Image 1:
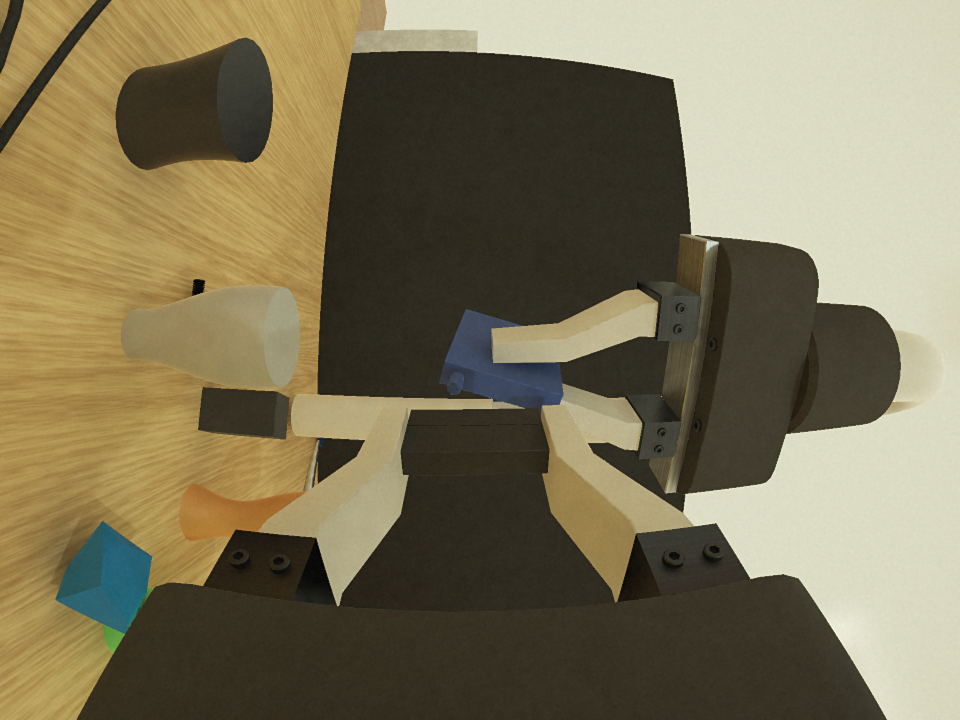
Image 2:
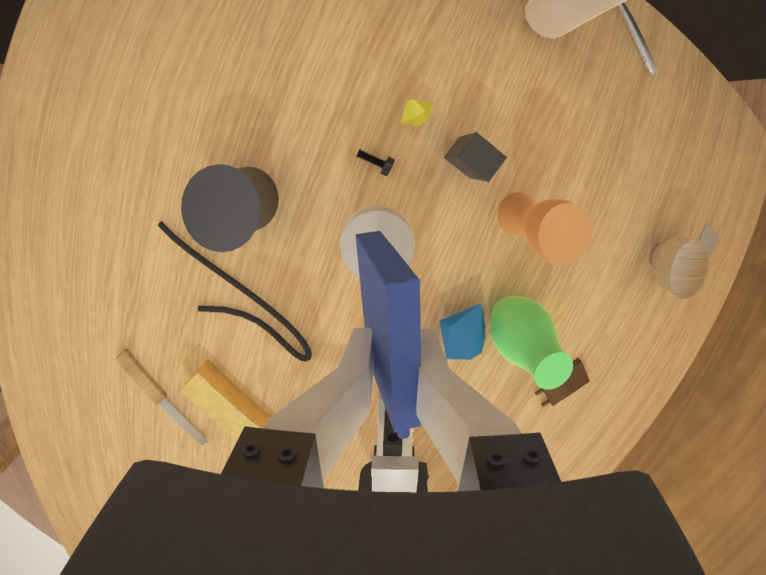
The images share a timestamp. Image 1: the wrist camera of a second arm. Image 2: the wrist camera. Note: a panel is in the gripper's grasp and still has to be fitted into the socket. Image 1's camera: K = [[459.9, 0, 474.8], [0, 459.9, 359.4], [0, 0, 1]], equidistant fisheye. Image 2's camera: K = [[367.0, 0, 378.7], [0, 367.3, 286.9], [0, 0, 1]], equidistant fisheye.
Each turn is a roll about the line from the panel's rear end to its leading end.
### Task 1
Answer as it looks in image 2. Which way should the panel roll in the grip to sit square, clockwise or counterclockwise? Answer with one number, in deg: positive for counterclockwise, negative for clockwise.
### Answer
-16
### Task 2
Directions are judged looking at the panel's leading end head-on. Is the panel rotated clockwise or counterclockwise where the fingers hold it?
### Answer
Clockwise
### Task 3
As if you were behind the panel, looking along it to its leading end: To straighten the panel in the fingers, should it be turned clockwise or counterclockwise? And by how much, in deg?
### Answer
Clockwise, 16 deg
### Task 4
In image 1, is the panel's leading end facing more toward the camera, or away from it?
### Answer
Toward
